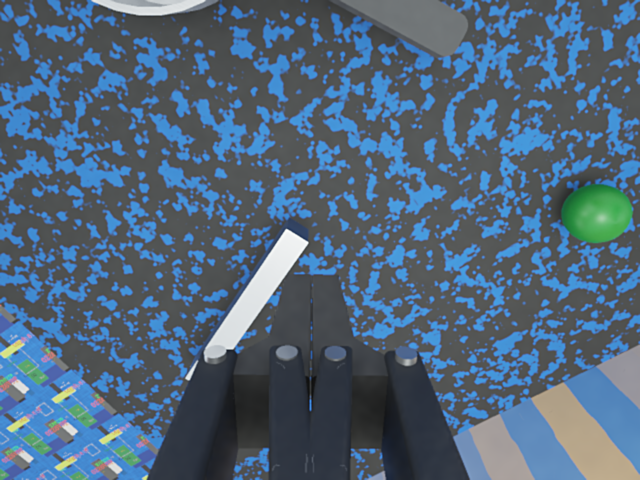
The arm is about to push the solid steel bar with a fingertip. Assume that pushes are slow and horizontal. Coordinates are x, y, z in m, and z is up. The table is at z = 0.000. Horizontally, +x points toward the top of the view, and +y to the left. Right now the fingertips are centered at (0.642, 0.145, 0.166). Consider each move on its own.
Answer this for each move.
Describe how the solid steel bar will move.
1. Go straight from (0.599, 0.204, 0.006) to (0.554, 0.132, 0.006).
It slides, and turns clockwise by about 50° (seen from above).
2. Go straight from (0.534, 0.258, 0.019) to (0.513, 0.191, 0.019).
It slides, and turns counterclockwise by about 35° (seen from above).
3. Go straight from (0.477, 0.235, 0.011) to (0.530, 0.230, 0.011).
It slides, and turns clockwise by about 15° (seen from above).
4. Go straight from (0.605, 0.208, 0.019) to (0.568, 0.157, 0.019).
It slides, and turns clockwise by about 30° (seen from above).
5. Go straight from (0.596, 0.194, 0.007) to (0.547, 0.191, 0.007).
It slides, and turns clockwise by about 20° (seen from above).
